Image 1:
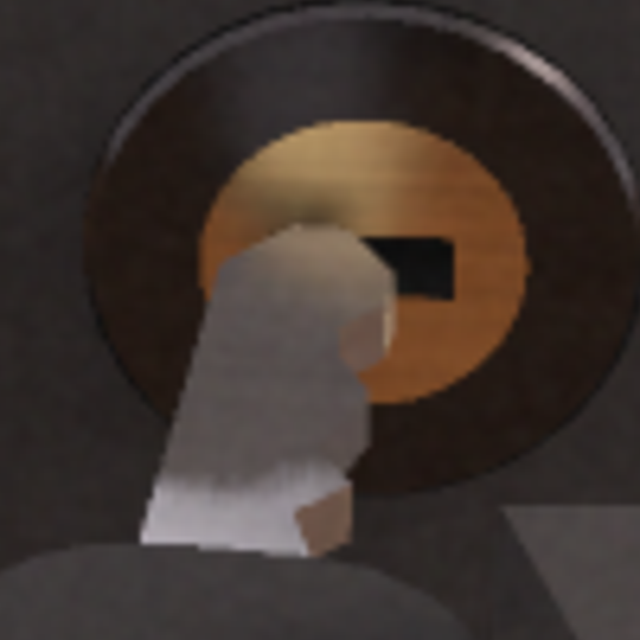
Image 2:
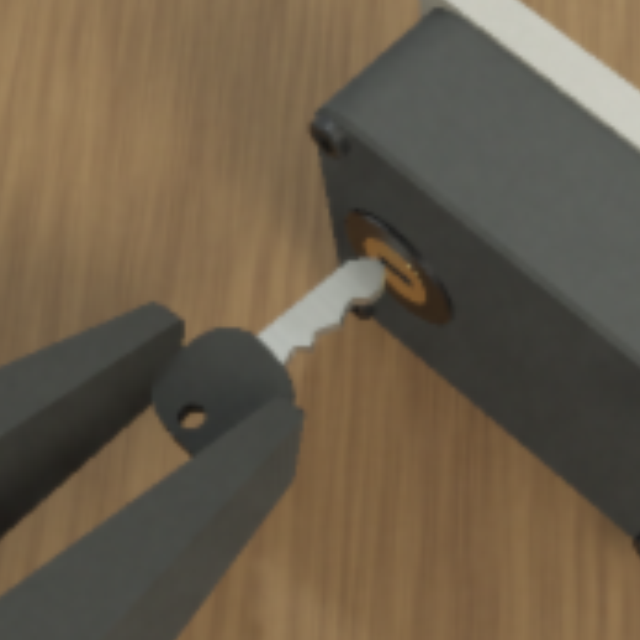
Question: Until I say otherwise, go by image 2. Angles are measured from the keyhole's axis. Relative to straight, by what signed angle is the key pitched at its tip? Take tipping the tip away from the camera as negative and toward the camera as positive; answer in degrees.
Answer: +6°
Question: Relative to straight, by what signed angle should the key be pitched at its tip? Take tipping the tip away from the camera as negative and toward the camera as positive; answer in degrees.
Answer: -6°
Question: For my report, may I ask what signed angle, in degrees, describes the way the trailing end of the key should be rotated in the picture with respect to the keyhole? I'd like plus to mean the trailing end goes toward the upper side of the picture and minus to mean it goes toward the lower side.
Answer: -3°
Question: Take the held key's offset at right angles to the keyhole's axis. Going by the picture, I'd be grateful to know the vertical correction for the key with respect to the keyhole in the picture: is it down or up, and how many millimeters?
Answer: Down, 2 mm
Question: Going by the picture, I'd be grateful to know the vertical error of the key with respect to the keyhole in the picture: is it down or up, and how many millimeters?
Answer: Up, 2 mm
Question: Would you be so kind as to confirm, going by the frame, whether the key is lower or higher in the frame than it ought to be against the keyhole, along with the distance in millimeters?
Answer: Higher, 2 mm
